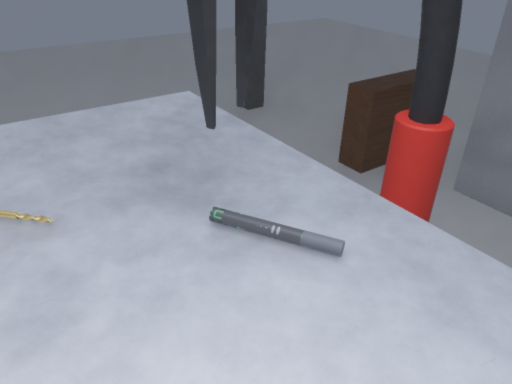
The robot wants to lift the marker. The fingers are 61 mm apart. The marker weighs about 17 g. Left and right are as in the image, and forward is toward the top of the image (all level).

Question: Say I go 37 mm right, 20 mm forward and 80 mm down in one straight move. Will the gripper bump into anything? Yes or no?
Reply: No
